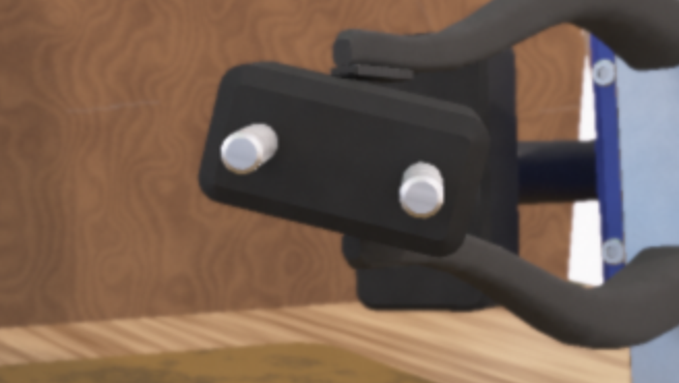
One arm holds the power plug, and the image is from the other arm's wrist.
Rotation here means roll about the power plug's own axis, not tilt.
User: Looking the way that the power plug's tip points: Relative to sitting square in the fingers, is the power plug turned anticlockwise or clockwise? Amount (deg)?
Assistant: 17 degrees anticlockwise
